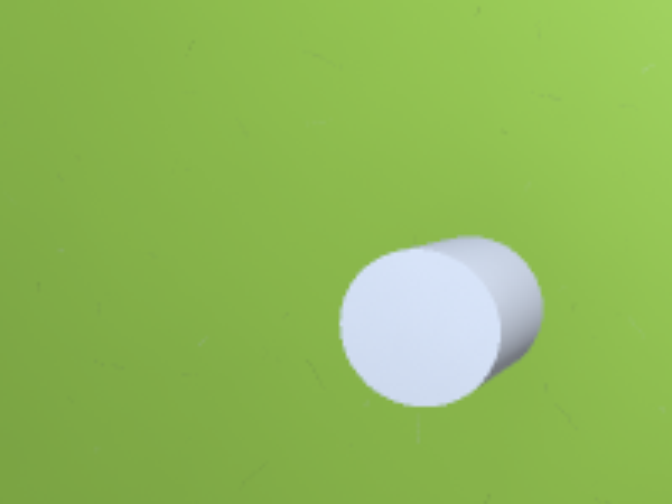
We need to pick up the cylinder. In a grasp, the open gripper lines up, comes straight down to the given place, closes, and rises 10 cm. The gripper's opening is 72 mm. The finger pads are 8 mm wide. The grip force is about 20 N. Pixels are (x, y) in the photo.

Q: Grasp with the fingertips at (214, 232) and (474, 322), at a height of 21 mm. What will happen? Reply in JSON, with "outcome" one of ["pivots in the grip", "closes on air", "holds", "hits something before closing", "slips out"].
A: {"outcome": "hits something before closing"}
